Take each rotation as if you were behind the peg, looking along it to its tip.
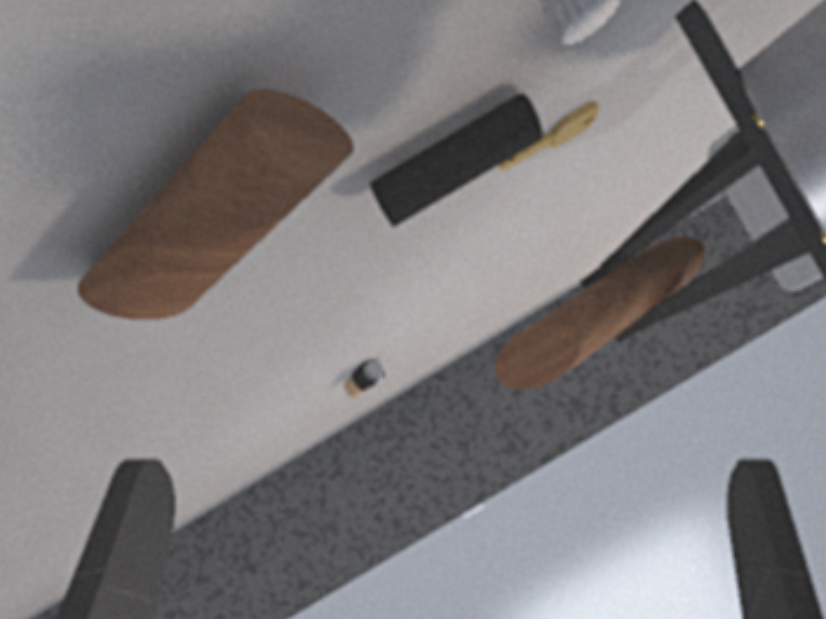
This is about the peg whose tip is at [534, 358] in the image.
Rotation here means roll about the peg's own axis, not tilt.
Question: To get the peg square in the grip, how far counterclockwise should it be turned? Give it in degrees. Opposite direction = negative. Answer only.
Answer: -4
